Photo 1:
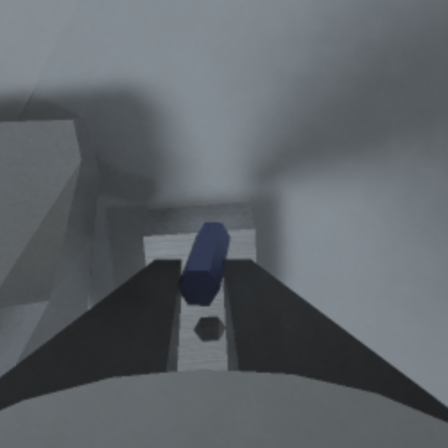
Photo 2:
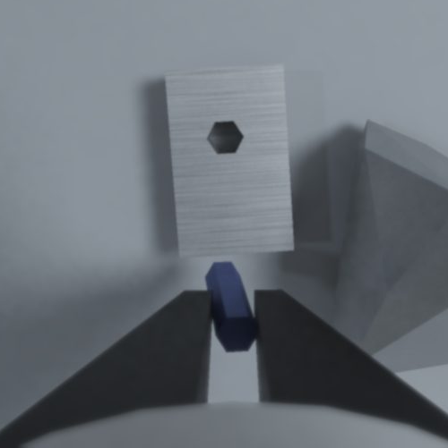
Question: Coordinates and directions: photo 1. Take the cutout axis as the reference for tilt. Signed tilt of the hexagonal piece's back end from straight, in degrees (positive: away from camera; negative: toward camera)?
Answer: -8°
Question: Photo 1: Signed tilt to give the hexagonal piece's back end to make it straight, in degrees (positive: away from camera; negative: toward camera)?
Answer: +8°
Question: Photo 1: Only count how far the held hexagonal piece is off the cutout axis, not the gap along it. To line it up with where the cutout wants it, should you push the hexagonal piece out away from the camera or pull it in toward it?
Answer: Push out
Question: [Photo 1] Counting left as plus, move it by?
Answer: 2.1 mm
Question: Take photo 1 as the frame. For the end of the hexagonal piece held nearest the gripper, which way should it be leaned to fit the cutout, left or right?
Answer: right
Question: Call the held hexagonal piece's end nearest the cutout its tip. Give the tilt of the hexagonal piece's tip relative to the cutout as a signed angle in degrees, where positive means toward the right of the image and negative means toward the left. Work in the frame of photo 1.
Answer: +7°
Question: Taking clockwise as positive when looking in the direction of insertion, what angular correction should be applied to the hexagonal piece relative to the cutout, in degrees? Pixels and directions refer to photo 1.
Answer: -4°
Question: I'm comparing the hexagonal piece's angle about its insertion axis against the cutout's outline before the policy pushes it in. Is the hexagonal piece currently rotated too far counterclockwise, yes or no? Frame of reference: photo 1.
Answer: No.
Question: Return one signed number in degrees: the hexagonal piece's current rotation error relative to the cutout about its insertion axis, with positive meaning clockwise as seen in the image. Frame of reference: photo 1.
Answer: 4
